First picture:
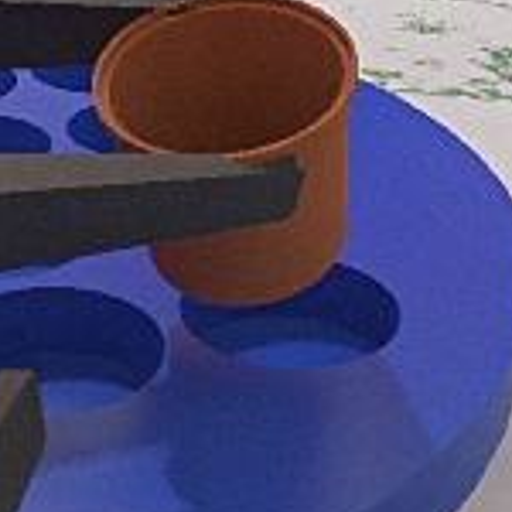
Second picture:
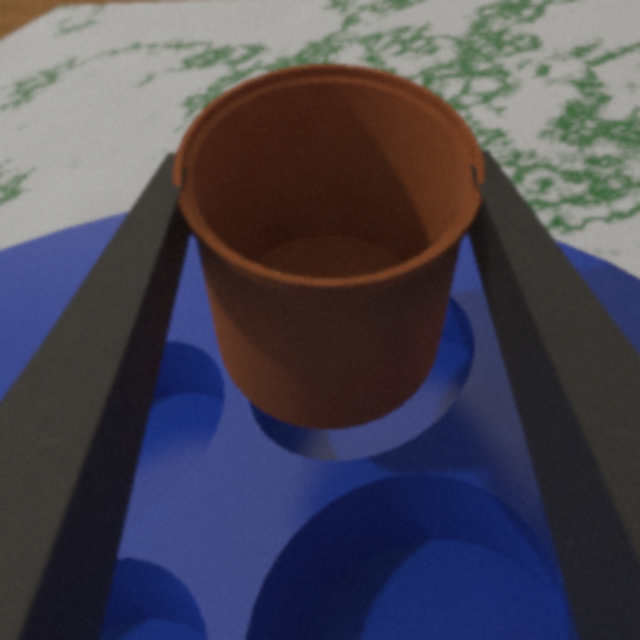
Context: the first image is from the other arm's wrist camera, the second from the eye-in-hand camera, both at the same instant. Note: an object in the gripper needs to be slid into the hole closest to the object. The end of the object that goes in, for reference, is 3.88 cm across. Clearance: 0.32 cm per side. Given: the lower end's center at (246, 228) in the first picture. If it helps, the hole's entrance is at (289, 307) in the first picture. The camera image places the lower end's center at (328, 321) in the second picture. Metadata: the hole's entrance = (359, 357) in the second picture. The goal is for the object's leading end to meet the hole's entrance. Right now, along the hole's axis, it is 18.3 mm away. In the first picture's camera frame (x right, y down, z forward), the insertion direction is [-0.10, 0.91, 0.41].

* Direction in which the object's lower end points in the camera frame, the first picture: [0.01, 0.71, 0.70]
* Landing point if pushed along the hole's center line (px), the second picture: (357, 398)

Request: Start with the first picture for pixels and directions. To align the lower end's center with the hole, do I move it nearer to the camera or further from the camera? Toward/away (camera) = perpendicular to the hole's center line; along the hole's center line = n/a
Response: Further

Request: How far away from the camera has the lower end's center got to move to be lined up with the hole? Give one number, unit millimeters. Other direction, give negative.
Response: 2.4

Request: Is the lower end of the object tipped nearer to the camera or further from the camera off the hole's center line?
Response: Further

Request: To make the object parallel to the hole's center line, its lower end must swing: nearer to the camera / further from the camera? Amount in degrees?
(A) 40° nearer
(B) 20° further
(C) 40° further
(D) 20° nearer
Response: D
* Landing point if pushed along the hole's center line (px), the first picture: (242, 310)
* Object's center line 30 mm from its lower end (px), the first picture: (229, 110)
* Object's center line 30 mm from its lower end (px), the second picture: (328, 202)

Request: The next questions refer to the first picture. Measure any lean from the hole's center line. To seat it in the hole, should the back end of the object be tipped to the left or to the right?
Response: right

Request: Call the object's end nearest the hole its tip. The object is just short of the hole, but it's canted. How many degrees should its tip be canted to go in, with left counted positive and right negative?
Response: +7°
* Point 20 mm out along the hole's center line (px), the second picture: (330, 276)

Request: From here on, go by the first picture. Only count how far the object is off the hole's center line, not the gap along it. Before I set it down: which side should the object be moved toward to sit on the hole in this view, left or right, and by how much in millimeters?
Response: Right, 9.5 millimeters

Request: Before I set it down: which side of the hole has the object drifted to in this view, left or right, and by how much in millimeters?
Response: Left, 9.5 millimeters

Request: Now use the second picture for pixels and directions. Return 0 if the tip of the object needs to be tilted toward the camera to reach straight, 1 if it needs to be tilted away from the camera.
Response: 0

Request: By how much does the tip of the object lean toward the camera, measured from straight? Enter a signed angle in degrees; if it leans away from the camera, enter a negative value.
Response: -17°
